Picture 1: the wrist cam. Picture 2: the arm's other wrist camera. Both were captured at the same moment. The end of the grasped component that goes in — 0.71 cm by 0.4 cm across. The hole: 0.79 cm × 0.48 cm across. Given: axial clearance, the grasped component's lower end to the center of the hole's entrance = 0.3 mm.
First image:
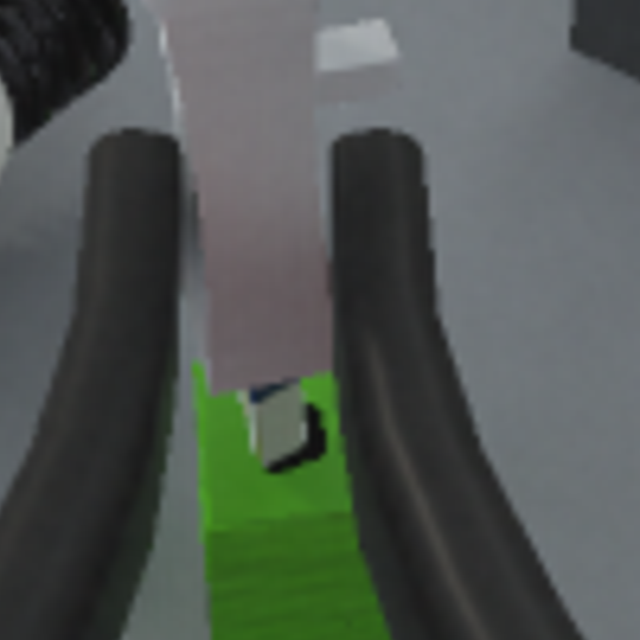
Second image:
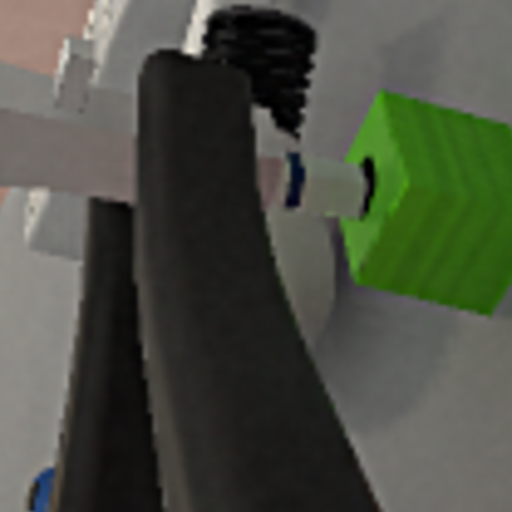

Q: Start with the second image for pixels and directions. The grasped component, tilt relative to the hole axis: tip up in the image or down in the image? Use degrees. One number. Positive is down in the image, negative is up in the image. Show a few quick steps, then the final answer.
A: Tip at (357, 189)
30 mm back along its center line: (85, 139)
If it were straight, that would be at (90, 120)
The difference has a component of 19.9 px down in the image
At about 9.72 px/mm, that's 19.9 / 9.72 = 2.0 mm
Its rear end leans asin(2.0 / 30) = 4° that way, so its tip points up in the image
Answer: -4
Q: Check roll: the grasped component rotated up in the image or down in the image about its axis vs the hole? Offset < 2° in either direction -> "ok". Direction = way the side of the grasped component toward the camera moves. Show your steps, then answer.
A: Across its tip, its midline runs from (351, 205) to (363, 173)
Matched to the hole, that would run from (351, 203) to (363, 175)
So it's rolled about 7° up in the image
Answer: Up
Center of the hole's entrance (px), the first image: (292, 432)
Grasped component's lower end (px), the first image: (275, 427)
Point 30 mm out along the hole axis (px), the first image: (288, 113)
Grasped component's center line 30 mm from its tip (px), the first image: (241, 118)
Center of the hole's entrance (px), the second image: (365, 183)
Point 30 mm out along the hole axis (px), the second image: (96, 113)
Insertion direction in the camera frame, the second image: [0.94, 0.26, 0.20]
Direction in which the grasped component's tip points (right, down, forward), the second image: [0.96, 0.19, 0.20]
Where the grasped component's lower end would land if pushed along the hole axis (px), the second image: (360, 190)
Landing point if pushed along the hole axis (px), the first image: (275, 430)
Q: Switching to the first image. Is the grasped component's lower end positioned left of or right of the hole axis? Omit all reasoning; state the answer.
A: Left
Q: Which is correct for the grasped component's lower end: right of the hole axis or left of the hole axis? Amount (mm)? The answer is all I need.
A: Left, 1.2 mm
